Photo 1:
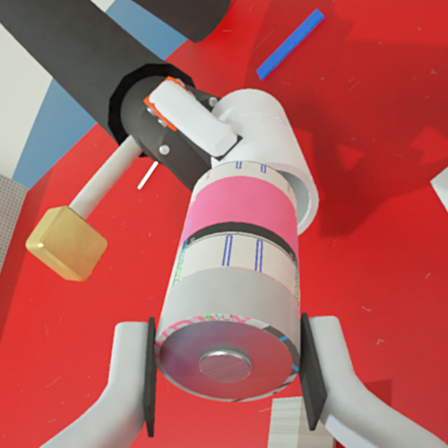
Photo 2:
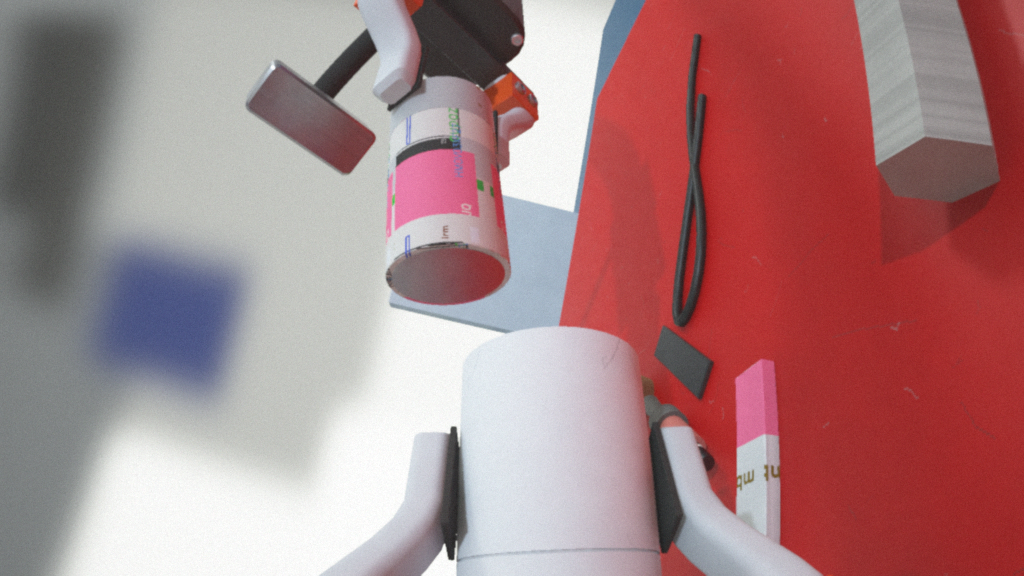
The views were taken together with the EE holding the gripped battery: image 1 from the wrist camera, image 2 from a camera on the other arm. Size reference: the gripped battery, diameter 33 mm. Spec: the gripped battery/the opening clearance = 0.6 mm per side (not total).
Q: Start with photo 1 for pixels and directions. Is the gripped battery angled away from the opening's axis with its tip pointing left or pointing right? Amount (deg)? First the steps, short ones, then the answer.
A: Tip at (243, 205)
50 mm back along its center line: (230, 327)
If it were straight, that would be at (264, 327)
The difference has a component of 33.3 px left
At about 4.23 px/mm, that's 33.3 / 4.23 = 7.9 mm
Its tail end leans asin(7.9 / 50) = 9° that way, so its tip points right
Answer: Right, 9 degrees

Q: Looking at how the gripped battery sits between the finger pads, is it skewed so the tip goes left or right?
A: Right

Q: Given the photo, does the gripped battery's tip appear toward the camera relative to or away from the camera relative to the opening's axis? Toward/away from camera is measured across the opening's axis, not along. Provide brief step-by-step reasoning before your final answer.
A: Photo 1: tip at (243, 205), opening at (268, 207)
Photo 2: tip at (448, 278), opening at (550, 371)
Let g be the gap along the axis, d the offset away from photo 1's camera, and s the offset to the right in photo 1
s ≈ -8.1 mm
In photo 1 it looks -2.4 mm out along the axis: 0.6 g + 0.8 d + 0.03 s = -2.4
In photo 2 it looks 25.3 mm out along the axis: 0.9 g + 0.15 d - 0.41 s = 25.3
Solving: g = 28.4 mm, d = -24.0 mm
Answer: Toward

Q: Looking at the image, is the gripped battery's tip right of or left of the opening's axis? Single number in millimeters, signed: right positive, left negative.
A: -8.1
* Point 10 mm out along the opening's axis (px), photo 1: (271, 222)
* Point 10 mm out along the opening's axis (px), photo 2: (549, 334)
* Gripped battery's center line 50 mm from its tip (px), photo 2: (442, 138)
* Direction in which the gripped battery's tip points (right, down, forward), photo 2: [0.10, 0.88, -0.47]
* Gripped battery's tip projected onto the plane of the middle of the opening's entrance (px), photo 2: (441, 377)
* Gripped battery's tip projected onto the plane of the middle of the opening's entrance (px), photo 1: (235, 159)

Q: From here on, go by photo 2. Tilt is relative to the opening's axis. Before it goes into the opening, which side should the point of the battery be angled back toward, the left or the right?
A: It should be angled back toward the left.

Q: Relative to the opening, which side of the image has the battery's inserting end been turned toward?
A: Right

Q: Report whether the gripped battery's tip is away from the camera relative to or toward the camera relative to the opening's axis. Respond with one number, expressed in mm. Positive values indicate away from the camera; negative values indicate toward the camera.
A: 3.6

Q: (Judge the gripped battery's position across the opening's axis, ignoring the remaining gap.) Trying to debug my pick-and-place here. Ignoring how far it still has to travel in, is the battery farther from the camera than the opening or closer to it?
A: Farther
